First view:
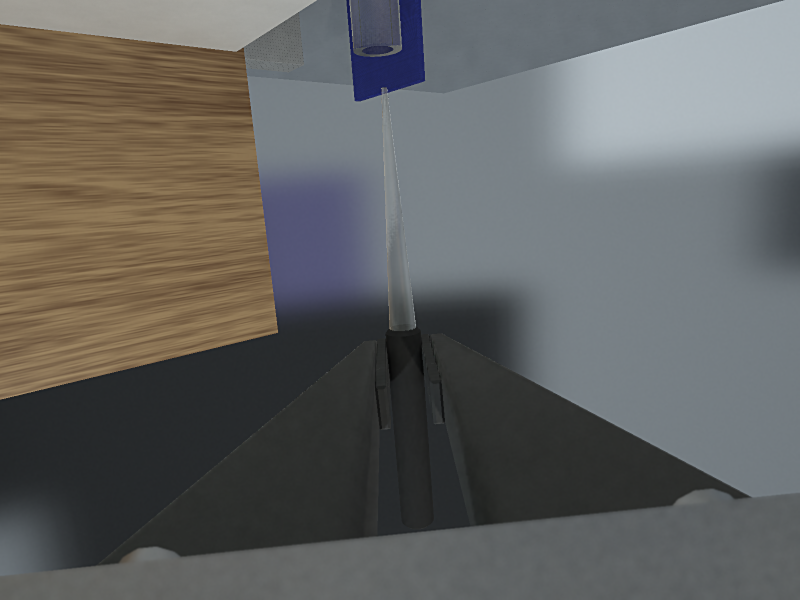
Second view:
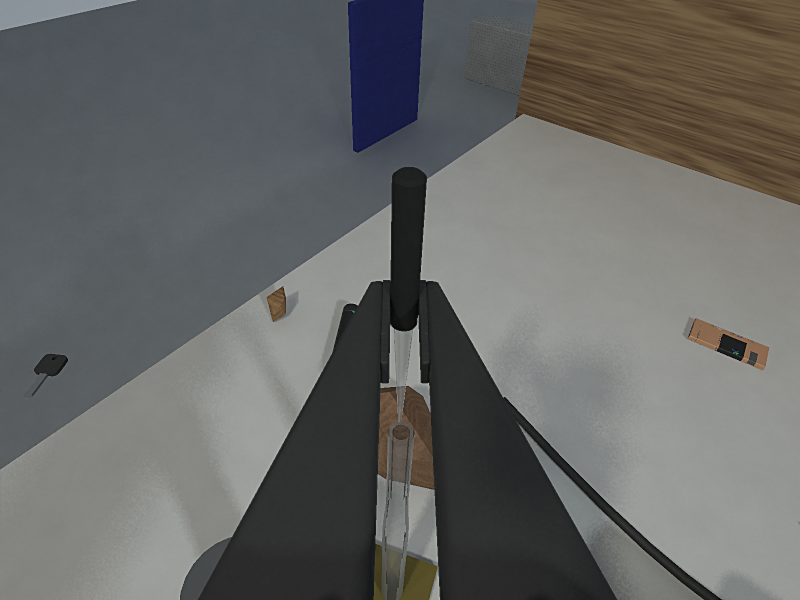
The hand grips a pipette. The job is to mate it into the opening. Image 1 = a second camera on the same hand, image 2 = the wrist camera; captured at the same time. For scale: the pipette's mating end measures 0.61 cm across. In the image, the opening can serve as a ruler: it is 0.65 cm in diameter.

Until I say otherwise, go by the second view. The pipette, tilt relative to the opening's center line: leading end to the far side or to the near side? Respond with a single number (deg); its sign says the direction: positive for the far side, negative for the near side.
0.0
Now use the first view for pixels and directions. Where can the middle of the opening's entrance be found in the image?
[377, 50]
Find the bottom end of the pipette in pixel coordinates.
[384, 87]
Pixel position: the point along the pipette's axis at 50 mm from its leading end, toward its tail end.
[402, 318]
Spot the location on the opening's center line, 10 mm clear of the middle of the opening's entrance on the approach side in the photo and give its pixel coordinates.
[381, 101]
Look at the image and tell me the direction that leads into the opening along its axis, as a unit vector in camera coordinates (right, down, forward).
[-0.07, -0.98, -0.20]
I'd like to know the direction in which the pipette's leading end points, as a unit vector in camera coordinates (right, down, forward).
[-0.08, -0.98, -0.20]
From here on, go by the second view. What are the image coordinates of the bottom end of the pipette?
[399, 421]
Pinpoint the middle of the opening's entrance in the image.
[401, 432]
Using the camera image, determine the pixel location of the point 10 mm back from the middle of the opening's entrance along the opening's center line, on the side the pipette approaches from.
[402, 417]
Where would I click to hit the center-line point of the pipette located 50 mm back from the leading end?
[403, 328]
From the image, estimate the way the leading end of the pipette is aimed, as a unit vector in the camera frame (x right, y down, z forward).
[-0.02, 0.72, 0.70]
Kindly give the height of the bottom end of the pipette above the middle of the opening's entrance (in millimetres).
7 mm
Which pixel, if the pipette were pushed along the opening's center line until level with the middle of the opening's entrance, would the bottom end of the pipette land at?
[399, 432]
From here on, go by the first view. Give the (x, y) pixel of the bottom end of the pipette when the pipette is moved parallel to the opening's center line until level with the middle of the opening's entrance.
[381, 50]
